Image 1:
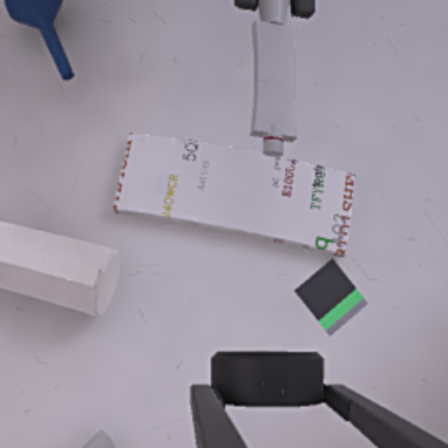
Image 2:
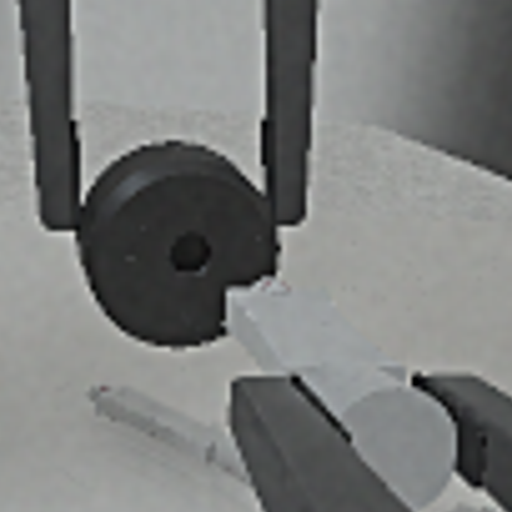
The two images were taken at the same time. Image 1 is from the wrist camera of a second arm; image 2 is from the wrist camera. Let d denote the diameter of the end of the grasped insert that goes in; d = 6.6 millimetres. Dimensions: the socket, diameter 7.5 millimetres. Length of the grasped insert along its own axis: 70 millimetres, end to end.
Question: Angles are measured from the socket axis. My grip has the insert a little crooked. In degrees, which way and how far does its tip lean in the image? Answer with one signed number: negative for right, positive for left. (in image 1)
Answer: 6°
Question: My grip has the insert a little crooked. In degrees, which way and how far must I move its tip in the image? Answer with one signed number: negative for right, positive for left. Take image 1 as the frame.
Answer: -6°
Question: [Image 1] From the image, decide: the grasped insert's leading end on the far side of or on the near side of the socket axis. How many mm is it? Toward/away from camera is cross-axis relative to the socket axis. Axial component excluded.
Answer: 11.9 mm to the near side
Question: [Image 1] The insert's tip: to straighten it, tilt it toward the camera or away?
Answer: Toward, by 6°.
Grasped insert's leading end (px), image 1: [273, 154]
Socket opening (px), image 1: [265, 351]
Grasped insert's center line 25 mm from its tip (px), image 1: [274, 83]
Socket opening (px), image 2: [191, 255]
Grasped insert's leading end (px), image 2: [268, 300]
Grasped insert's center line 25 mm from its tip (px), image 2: [303, 342]
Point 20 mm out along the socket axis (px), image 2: [214, 290]
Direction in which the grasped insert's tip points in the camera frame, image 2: [0.04, -0.29, 0.96]
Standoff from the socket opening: 61.5 mm
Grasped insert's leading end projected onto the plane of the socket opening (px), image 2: [184, 187]
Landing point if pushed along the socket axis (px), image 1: [282, 351]
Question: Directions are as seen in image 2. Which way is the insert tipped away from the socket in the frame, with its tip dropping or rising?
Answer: dropping
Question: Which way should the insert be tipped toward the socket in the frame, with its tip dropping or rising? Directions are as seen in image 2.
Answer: rising
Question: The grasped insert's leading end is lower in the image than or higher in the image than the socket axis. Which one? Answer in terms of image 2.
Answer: Higher
